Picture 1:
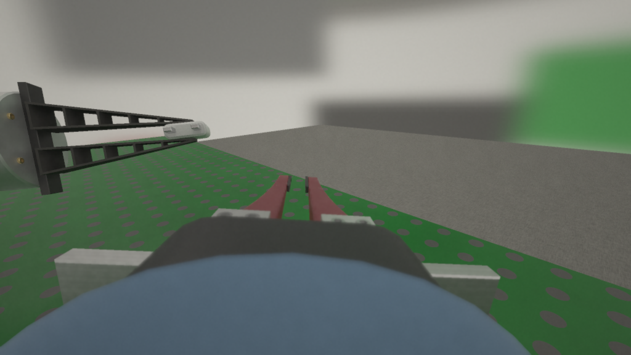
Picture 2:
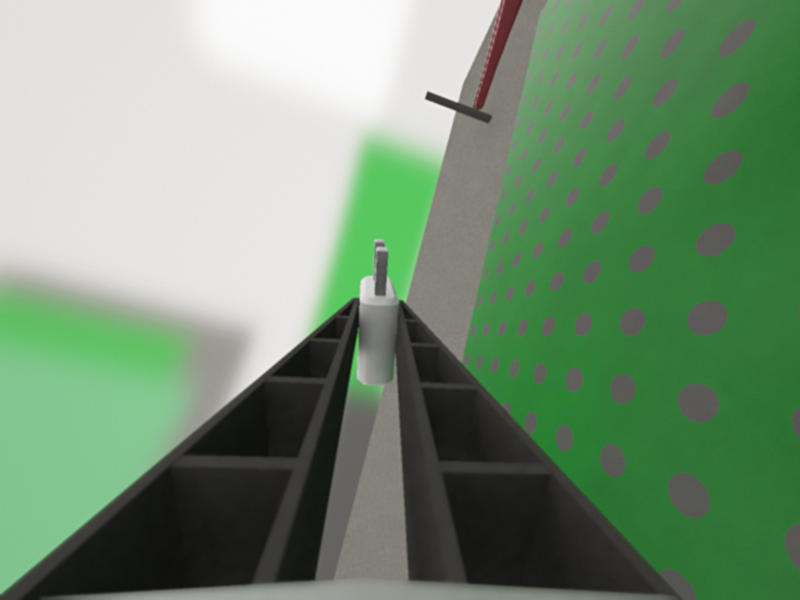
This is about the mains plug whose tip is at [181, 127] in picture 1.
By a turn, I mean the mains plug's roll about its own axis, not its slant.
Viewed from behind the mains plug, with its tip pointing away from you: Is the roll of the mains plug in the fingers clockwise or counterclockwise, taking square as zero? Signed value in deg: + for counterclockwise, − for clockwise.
-3
